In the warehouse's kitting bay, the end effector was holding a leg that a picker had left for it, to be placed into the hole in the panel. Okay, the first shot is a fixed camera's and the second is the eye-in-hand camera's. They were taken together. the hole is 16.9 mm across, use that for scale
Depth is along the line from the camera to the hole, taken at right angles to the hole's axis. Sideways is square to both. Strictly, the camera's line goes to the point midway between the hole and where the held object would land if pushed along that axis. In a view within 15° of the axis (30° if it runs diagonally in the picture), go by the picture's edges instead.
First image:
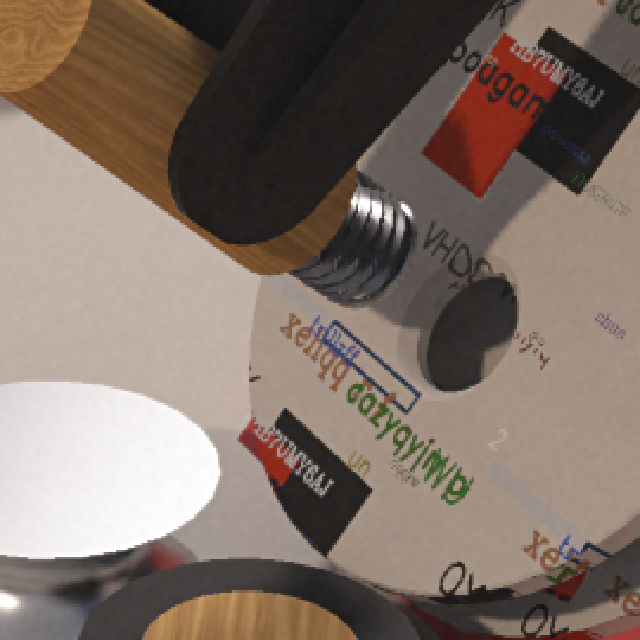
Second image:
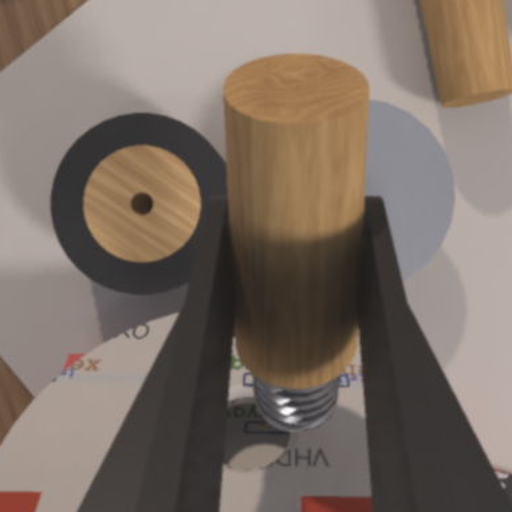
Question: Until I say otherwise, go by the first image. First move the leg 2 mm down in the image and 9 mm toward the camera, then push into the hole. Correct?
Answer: No. Swing the leg's tail end 2.5 deg down in the image, pivoting on its leading end. Then make that move, and slide it straight in.
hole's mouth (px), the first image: x=457, y=326
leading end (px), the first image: x=373, y=255
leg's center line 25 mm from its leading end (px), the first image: x=249, y=171
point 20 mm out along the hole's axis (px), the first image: x=356, y=265
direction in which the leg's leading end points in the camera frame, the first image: [0.60, 0.36, 0.71]
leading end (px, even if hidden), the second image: x=296, y=396
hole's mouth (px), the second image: x=247, y=425
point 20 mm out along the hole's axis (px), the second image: x=246, y=357
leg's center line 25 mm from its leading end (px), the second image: x=296, y=304
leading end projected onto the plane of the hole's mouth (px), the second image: x=294, y=431
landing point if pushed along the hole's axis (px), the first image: x=426, y=287
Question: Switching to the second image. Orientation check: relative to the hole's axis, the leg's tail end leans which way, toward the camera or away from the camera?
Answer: toward
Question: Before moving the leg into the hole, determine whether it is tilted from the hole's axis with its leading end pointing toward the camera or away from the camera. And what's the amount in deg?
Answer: 2.7 deg away
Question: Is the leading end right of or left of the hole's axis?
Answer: right
